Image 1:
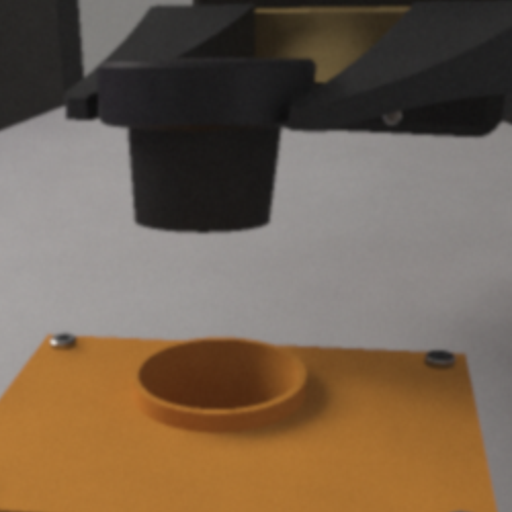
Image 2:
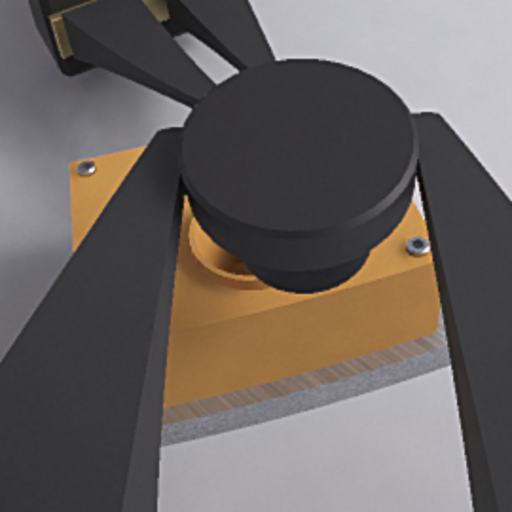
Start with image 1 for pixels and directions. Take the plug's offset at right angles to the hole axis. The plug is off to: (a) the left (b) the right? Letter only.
a

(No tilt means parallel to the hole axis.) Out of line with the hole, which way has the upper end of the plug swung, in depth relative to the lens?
Away from the lens

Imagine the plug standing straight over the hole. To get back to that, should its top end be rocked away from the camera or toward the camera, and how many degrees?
Toward the camera, 7 degrees.

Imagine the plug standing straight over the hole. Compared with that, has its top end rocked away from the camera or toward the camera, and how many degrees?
Away from the camera, 7 degrees.

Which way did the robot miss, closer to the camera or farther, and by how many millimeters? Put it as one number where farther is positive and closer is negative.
+27 mm

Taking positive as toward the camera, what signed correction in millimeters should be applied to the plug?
+27 mm

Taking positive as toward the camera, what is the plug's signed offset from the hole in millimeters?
-27 mm

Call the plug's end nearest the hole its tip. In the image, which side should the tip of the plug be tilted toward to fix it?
Right
